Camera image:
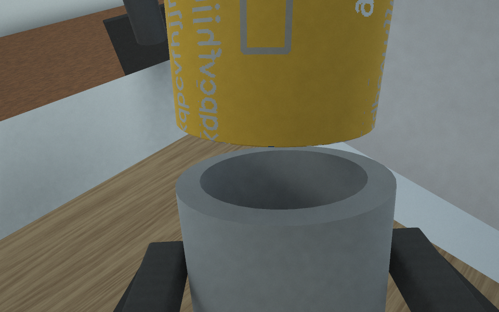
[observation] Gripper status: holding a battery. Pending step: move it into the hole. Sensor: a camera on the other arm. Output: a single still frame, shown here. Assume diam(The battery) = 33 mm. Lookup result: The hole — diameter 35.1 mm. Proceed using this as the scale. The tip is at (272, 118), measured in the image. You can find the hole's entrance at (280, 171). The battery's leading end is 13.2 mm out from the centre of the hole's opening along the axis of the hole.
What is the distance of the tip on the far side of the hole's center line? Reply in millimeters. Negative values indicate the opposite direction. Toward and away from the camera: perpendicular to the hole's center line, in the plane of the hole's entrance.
-8.8
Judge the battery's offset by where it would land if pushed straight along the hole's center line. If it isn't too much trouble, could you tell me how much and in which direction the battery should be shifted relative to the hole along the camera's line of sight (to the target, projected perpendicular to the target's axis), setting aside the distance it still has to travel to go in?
8.8 mm away from the camera
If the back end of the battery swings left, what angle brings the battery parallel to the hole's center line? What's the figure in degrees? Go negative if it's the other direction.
3
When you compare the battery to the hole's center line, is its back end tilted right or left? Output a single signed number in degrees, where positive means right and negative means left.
3
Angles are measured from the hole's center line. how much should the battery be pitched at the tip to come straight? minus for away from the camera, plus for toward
+4°
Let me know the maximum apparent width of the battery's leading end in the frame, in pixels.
198
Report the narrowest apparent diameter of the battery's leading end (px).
47
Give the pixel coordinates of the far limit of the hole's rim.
(279, 150)
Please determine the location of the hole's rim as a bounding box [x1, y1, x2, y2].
[199, 150, 367, 209]
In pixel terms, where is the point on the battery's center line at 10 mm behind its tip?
(274, 57)
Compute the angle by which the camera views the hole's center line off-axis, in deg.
70
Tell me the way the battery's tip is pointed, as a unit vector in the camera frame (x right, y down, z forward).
[0.01, 0.94, 0.35]
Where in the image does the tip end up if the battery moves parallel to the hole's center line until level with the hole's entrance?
(275, 188)
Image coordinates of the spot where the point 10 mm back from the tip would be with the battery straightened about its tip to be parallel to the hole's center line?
(270, 58)
